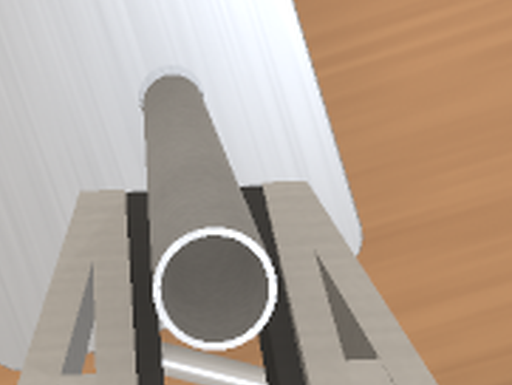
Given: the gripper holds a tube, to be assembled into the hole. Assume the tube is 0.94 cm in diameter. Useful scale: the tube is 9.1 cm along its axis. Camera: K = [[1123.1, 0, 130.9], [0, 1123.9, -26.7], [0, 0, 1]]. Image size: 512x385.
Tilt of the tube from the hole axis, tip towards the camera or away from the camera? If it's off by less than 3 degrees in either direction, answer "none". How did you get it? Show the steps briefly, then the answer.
Tip at (172, 104)
50 mm back along its center line: (188, 173)
If it were straight, that would be at (204, 240)
The difference has a component of 66.6 px towards the camera
At about 8.36 px/mm, that's 66.6 / 8.36 = 8.0 mm
Its tail end leans asin(8.0 / 50) = 9° that way, so its tip points away from the camera
So: away

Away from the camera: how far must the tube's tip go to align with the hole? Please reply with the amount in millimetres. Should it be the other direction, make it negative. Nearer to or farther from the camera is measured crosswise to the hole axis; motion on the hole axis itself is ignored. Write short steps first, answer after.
Tip at (172, 104), hole at (170, 96)
Gap along the axis ≈ 4.3 mm
Pushed straight in, it lands at (171, 96)
Its miss has a component of 0.2 px away from the camera
Scale that way ≈ 5.99 px/mm
Offset = 0.2 / 5.99 = 0.0 mm
So: 0.0

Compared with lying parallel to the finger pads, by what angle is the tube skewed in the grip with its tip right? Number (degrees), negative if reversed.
2
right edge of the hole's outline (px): (202, 88)
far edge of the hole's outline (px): (177, 126)
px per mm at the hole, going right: 6.2
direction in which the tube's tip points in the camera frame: [0.00, -0.04, 1.00]
